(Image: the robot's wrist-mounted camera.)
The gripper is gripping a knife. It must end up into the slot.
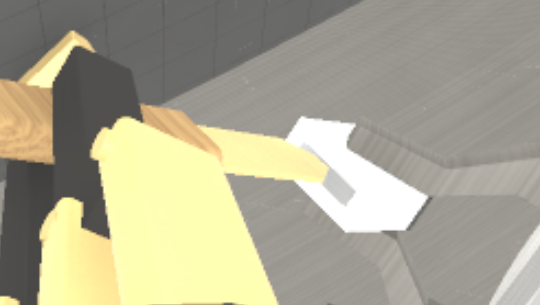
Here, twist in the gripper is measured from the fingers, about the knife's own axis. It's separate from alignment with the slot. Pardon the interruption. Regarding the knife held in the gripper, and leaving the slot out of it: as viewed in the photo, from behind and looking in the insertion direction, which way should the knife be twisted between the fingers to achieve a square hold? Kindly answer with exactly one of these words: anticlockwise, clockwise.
clockwise
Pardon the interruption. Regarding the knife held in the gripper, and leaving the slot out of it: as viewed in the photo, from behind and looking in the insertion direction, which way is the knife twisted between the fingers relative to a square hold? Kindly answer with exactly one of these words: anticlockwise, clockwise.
anticlockwise
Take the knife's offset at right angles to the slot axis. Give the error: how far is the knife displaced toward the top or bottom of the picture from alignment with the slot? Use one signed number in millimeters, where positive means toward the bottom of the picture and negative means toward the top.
-2.5 mm
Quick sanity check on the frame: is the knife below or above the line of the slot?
Above
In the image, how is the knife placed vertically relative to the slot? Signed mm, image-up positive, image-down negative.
+2.5 mm
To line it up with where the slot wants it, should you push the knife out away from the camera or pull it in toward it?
Push out
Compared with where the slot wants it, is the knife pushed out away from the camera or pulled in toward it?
Pulled in
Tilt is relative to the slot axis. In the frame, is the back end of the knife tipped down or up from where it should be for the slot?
up
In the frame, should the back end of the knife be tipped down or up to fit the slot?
down
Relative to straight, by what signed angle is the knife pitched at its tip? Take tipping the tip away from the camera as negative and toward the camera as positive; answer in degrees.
+2°
